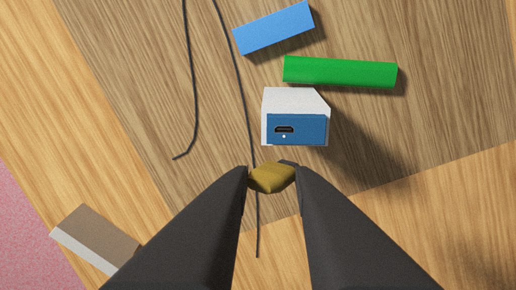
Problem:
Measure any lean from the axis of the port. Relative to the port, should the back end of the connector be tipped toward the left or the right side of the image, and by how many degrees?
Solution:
Toward the right side, 33.0 degrees

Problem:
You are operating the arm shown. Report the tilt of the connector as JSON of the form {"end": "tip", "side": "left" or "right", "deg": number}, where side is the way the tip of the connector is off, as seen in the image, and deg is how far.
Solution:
{"end": "tip", "side": "right", "deg": 33.0}

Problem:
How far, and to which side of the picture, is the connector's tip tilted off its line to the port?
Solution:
33.0° to the right
